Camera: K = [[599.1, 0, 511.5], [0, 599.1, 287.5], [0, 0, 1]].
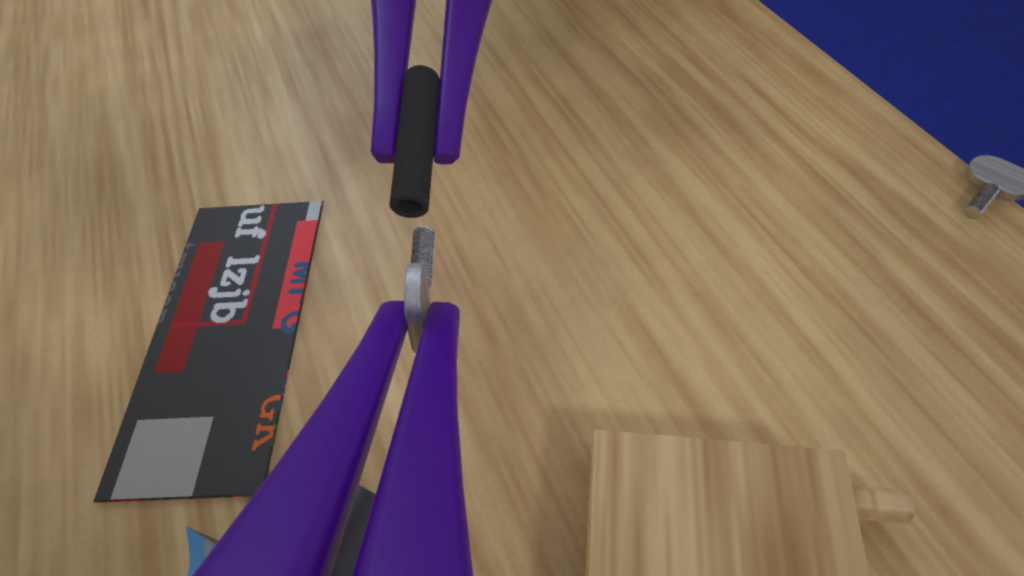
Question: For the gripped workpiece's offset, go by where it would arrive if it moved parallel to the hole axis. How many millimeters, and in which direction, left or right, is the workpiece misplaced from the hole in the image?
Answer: 4.0 mm, right
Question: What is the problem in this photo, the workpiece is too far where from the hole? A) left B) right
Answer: B
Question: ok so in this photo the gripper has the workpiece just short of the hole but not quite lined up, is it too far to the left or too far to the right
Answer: too far to the right
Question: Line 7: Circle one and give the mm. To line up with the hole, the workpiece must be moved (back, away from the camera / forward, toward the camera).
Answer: Back, away from the camera, 3.4 mm
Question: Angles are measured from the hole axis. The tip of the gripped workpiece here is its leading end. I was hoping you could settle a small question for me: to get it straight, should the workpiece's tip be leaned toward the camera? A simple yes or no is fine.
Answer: Yes
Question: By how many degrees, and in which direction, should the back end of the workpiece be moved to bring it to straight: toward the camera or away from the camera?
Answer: 13°, away from the camera
